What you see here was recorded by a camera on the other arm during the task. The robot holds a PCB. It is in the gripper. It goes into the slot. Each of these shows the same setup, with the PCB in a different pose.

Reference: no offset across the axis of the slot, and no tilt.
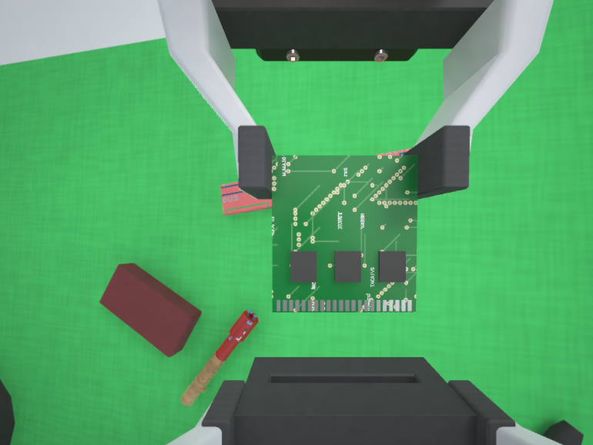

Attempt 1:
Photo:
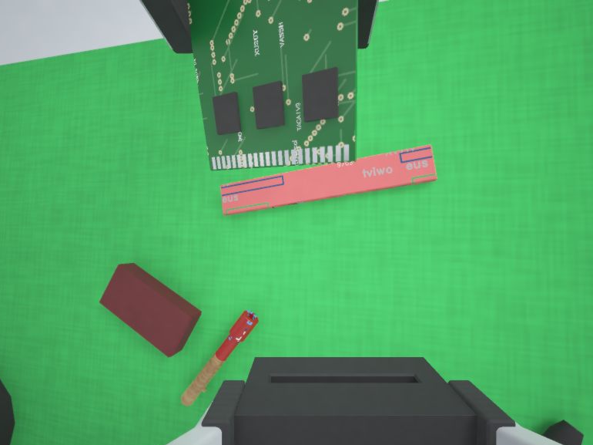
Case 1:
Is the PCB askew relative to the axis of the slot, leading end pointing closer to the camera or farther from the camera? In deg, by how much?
13.6° farther
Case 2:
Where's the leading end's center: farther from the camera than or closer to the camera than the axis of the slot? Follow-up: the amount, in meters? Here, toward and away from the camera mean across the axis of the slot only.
0.0103 m closer
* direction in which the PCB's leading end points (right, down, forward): [0.05, 0.96, 0.26]

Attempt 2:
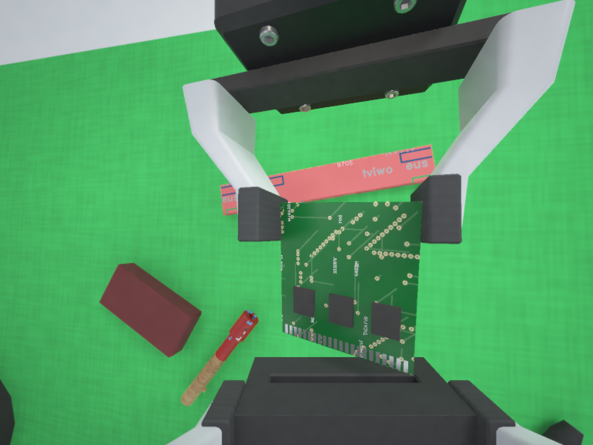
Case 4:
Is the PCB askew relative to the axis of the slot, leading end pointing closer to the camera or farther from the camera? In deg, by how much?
5.2° farther
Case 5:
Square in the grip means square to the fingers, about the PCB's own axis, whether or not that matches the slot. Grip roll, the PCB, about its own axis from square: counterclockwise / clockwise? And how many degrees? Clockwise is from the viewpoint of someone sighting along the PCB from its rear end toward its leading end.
13.9° clockwise
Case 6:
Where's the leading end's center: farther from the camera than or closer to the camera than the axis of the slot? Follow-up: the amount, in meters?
0.0035 m farther
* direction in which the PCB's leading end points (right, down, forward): [0.01, 0.99, 0.12]

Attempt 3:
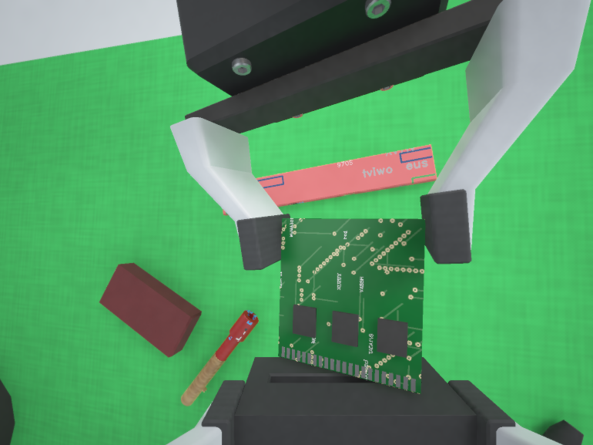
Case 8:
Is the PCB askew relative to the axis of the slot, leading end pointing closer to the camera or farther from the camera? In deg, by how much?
2.0° closer
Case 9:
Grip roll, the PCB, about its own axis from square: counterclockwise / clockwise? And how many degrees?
0.5° counterclockwise
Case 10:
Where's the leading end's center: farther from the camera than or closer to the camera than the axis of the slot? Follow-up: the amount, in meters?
0.0002 m closer
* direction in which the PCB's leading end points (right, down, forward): [-0.03, 1.00, 0.00]
